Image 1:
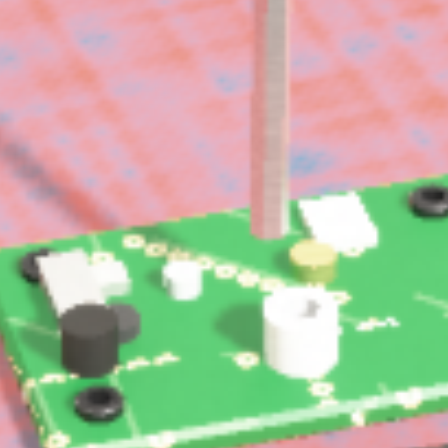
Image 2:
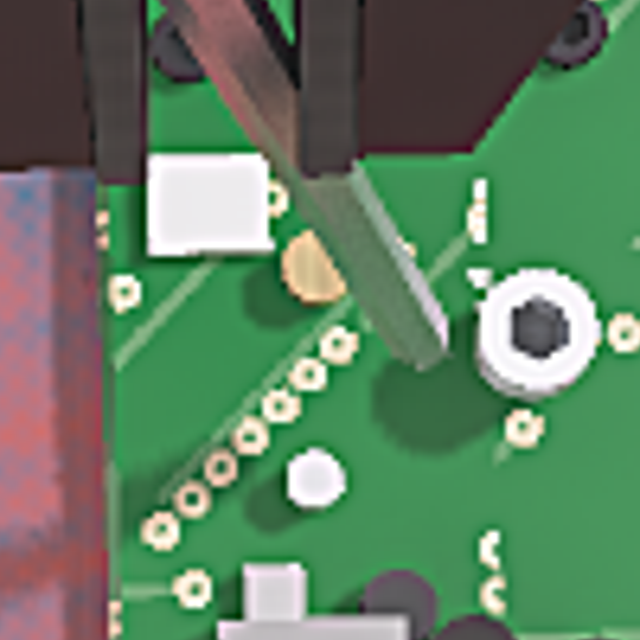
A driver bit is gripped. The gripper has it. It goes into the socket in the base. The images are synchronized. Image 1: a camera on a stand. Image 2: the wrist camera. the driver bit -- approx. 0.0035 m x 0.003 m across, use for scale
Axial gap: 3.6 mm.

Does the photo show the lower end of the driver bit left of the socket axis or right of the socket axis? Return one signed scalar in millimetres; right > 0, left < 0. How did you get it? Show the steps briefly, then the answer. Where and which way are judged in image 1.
Bottom at (268, 234), socket at (300, 307)
Gap along the axis ≈ 3.6 mm
Pushed straight in, it lands at (269, 268)
Its miss has a component of 30.0 px left
Scale that way ≈ 11.39 px/mm
Offset = 30.0 / 11.39 = 2.6 mm
So: -2.6
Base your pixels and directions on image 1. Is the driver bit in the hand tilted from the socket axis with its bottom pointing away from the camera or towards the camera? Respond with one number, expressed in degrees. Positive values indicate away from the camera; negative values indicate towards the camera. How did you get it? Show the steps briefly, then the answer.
If it were straight, the driver bit would be seen about 55° from end-on
It's seen about 67° from end-on
Its tail end leans 67 - 55 = 12° away from the camera, so its bottom points towards the camera
So: -12
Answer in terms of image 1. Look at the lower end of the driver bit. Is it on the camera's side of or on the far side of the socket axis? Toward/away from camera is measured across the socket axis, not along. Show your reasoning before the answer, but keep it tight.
Bottom at (268, 234), socket at (300, 307)
Gap along the axis ≈ 3.6 mm
Pushed straight in, it lands at (269, 268)
Its miss has a component of 40.2 px away from the camera
Scale that way ≈ 6.56 px/mm
Offset = 40.2 / 6.56 = 6.1 mm
So: Far side
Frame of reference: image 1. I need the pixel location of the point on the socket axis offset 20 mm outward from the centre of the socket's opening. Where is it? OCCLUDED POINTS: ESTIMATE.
(295, 119)
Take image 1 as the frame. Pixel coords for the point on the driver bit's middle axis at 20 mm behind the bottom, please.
(271, 25)
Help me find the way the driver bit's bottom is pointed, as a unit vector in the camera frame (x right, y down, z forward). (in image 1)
[0.02, 0.95, 0.33]
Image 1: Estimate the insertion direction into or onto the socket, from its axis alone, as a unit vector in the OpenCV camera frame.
[0.07, 0.86, 0.51]
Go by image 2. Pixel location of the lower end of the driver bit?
(421, 341)
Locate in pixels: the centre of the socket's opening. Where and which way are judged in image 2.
(538, 328)
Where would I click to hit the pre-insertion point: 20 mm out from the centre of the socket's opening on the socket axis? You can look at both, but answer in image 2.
(574, 266)
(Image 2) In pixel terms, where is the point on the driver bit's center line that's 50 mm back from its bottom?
(246, 53)
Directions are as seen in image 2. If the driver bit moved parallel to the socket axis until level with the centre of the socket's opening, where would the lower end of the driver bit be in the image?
(418, 350)
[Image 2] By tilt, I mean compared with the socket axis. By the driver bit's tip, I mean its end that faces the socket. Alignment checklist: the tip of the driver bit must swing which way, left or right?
left
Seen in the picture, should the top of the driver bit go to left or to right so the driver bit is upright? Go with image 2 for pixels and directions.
right
